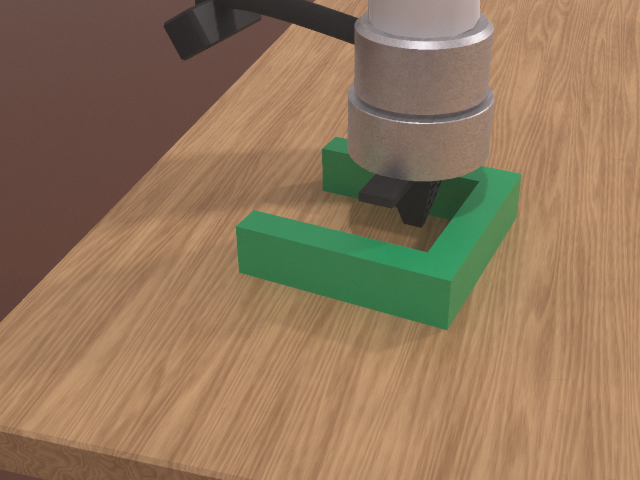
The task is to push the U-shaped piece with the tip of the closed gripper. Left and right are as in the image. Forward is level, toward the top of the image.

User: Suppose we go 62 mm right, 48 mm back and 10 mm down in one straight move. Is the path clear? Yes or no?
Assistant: No
